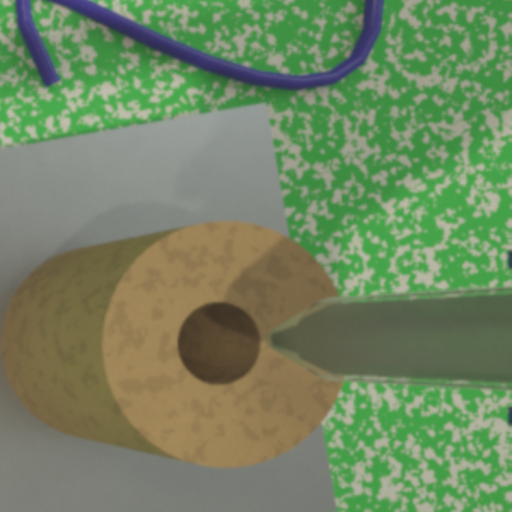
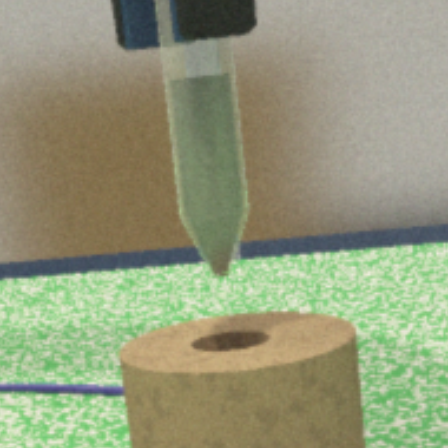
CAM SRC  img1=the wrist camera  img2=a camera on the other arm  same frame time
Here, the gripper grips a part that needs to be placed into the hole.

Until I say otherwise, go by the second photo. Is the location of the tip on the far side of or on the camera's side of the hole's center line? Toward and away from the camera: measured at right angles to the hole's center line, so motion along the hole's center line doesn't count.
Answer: far side

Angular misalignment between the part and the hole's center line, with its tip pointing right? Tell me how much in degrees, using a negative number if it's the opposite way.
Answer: 0
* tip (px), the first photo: (275, 339)
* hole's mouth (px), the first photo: (218, 343)
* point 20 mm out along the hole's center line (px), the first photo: (302, 344)
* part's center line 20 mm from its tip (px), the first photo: (377, 338)
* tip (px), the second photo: (221, 275)
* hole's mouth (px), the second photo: (230, 340)
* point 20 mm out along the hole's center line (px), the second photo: (220, 247)
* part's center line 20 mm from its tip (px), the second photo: (210, 179)
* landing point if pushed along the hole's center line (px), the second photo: (228, 340)
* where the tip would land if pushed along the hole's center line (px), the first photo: (219, 339)
